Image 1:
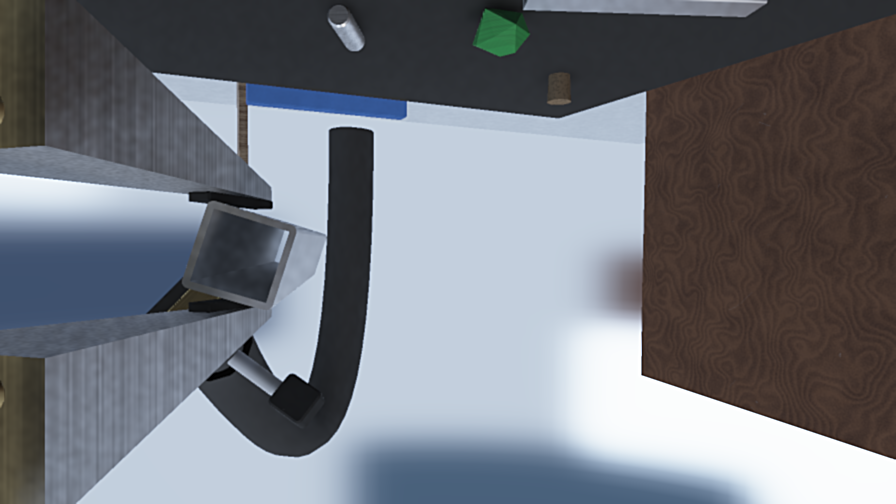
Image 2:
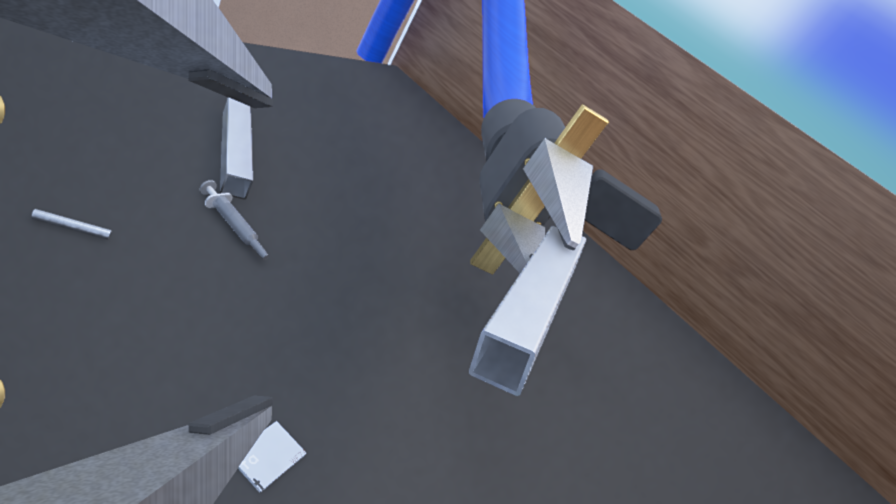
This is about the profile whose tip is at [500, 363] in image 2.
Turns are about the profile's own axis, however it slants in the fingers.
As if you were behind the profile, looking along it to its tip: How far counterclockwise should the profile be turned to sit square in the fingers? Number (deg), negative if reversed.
18

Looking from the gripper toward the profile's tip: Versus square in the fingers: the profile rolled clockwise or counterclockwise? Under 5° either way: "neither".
Clockwise
